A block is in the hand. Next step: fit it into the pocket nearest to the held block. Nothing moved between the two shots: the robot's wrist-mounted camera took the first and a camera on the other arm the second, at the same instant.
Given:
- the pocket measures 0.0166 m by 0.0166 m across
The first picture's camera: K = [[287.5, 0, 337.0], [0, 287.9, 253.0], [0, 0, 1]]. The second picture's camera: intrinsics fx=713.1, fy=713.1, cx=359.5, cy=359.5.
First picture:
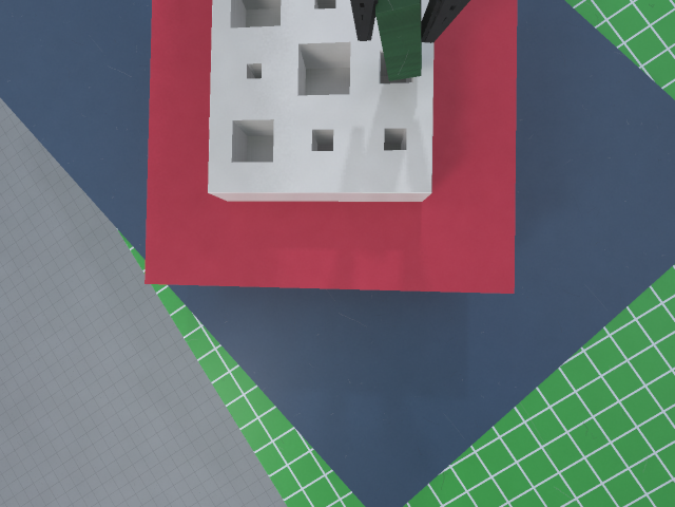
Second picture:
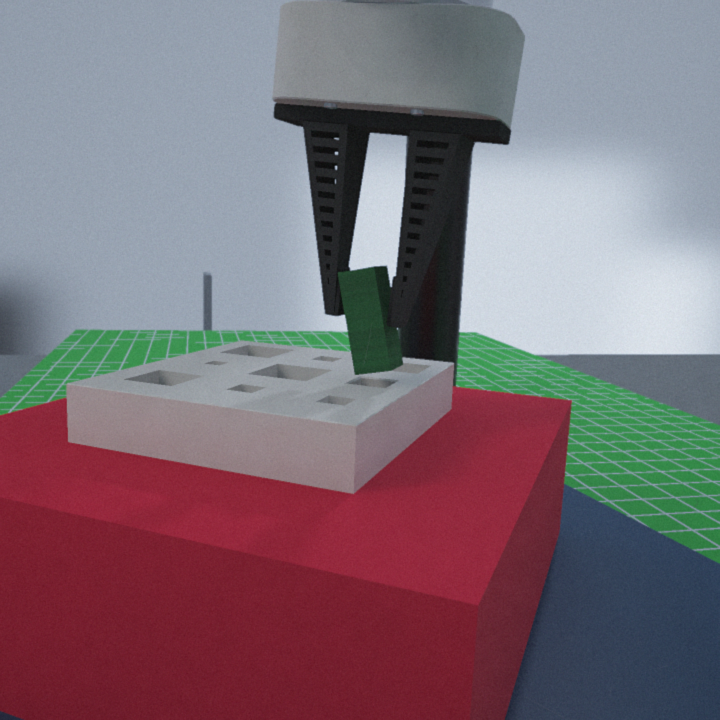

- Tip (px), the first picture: (405, 63)
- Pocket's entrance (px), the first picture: (396, 66)
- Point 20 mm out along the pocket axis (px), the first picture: (402, 37)
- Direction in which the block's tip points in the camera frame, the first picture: [0.29, 0.02, 0.96]
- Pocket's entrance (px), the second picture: (372, 381)
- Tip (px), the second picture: (379, 370)
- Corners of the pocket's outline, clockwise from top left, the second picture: (346, 383), (361, 376), (397, 380), (384, 387)
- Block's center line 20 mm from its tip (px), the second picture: (371, 322)
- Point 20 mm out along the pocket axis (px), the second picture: (374, 335)
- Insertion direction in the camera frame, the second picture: [-0.04, 0.98, 0.18]
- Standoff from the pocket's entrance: 5.9 mm
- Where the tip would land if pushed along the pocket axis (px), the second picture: (378, 383)
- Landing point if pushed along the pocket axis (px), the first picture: (403, 70)

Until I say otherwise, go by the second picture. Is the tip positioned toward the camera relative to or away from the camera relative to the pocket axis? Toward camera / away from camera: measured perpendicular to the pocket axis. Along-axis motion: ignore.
Toward

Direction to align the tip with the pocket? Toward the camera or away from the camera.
Away

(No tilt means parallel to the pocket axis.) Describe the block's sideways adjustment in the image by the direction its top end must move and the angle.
Right, 12°

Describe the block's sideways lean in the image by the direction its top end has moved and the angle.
Left, 12°

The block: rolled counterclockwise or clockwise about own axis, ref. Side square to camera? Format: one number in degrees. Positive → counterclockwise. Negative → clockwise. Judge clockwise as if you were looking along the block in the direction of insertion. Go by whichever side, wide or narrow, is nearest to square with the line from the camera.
-21

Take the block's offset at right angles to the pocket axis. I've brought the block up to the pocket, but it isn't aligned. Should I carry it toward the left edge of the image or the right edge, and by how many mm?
The left edge, 2.7 mm

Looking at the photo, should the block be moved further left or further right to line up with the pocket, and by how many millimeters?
Further left, 2.7 mm

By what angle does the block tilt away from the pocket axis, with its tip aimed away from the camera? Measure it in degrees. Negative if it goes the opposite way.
-5
